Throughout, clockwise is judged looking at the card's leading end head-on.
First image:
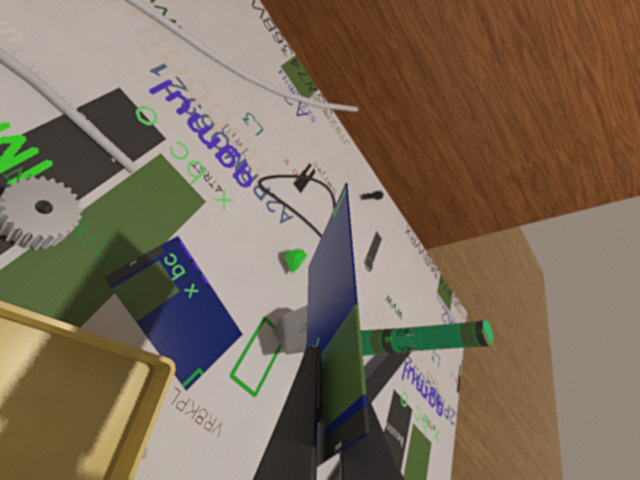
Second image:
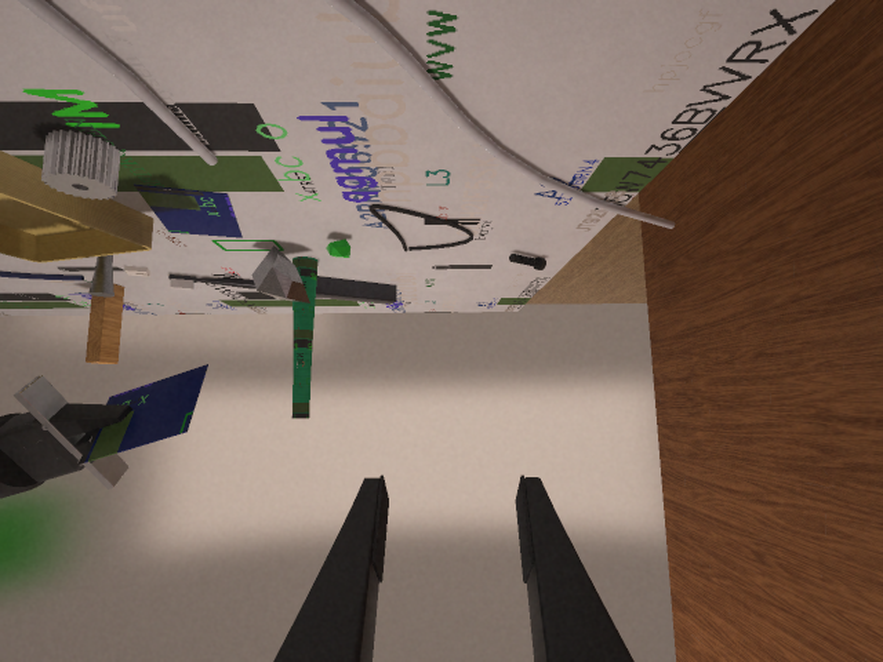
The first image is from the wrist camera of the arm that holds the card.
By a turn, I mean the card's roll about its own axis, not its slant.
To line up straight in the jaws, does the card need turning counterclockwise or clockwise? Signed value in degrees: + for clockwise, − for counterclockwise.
18
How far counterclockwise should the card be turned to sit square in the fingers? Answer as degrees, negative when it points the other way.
-18
